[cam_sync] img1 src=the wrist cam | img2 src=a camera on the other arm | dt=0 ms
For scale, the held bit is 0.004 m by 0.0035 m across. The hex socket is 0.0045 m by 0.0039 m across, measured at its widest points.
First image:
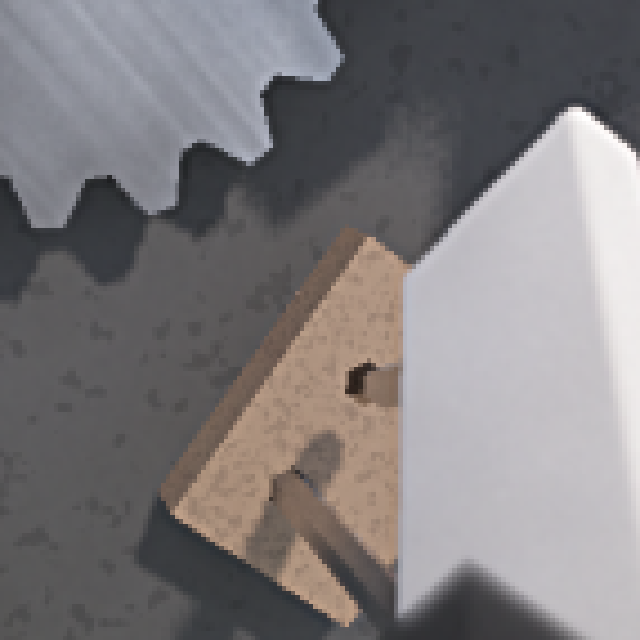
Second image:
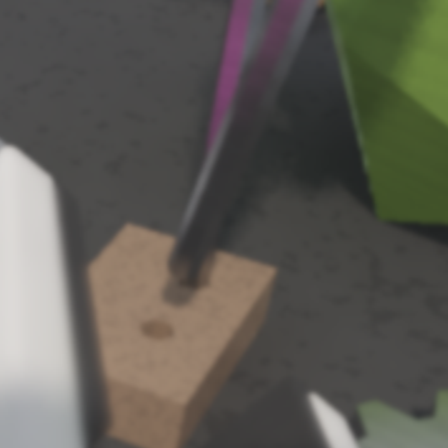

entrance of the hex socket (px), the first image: (366, 383)
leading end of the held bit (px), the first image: (384, 386)
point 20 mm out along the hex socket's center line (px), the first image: (430, 431)
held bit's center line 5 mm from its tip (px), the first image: (395, 384)
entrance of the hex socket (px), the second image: (156, 329)
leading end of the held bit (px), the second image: (181, 270)
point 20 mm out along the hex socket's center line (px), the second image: (181, 184)
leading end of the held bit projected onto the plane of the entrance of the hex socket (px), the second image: (169, 338)
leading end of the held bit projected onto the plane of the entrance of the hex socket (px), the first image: (354, 365)
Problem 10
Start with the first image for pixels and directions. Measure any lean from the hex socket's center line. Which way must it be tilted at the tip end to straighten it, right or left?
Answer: left
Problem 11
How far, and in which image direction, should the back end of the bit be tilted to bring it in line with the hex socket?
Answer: 5° to the right
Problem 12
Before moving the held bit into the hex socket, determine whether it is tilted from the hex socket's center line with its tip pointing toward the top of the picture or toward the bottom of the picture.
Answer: down
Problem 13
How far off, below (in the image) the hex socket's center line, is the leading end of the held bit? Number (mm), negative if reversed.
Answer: -1.8
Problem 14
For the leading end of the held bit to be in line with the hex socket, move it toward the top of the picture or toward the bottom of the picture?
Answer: down
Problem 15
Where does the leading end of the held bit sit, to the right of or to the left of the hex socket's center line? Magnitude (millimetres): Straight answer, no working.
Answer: left, 1.1 mm
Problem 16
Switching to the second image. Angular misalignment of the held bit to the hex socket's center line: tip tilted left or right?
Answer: left
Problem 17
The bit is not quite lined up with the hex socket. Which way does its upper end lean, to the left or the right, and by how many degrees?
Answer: To the right, 9°
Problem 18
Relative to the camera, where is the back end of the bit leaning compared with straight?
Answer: Toward the camera
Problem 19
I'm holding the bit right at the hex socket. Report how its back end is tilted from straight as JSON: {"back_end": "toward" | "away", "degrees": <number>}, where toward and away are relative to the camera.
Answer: {"back_end": "toward", "degrees": 12}
